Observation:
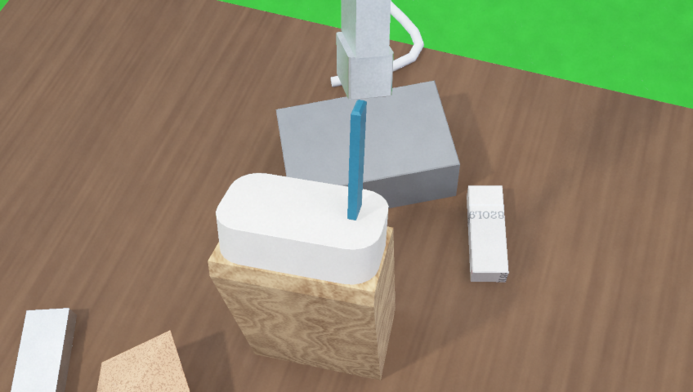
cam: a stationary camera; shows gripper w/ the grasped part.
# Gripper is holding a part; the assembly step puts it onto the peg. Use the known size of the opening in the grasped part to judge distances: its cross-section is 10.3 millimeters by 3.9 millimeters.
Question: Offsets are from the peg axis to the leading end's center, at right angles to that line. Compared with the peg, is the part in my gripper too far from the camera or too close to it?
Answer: It's too close to the camera.
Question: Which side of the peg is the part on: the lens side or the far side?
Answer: the lens side
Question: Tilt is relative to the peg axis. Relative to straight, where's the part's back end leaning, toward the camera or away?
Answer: It's leaning away from the camera.
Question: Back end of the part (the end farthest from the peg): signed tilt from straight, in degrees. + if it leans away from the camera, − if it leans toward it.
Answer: 2.8°
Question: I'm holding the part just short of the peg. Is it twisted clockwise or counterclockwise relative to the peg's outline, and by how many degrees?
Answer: Counterclockwise, 24.8 degrees.
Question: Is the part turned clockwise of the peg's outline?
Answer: No.
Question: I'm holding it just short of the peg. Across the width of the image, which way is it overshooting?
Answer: To the right.
